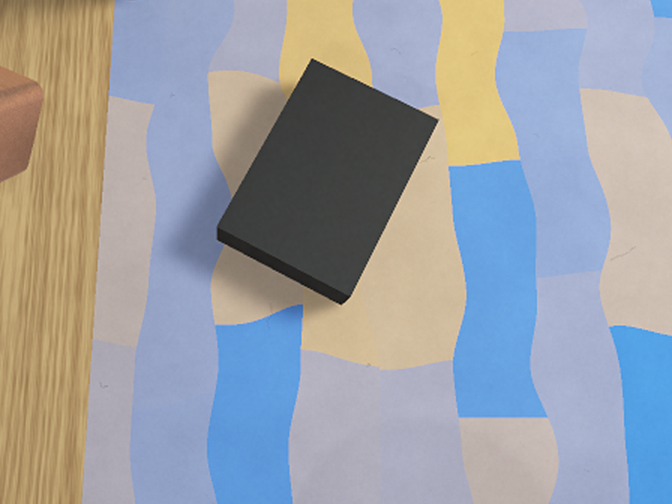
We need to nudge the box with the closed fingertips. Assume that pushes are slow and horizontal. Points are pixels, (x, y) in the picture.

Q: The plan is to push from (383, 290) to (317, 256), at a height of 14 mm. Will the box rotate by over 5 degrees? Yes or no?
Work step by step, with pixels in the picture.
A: In the picture, it goes mostly left.
The center of mass is at (326, 180).
The push's line passes below the center of mass.
Pushing left, below the center of mass, turns it clockwise.
Answer: Yes
